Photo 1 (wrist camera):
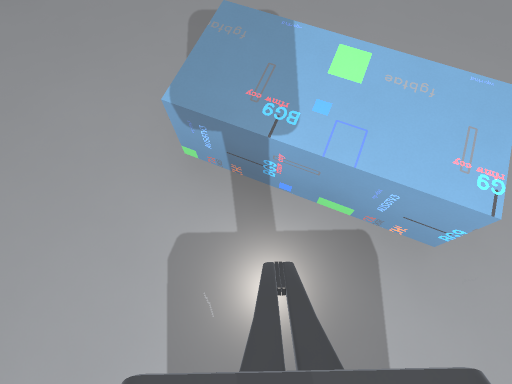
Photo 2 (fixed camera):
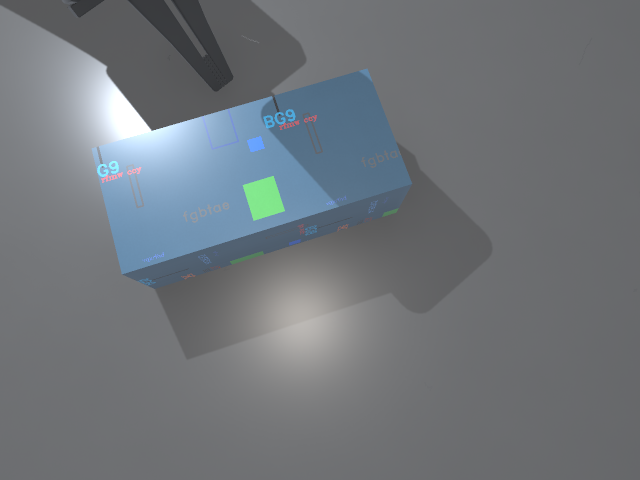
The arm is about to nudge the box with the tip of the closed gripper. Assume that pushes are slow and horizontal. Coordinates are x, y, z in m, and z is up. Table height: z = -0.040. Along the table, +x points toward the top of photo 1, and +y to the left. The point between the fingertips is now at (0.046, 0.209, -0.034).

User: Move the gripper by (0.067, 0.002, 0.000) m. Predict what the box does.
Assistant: It slides, and turns clockwise by about 20° (seen from above).

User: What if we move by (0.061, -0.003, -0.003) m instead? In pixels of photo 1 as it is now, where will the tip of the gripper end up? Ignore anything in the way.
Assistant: (280, 153)
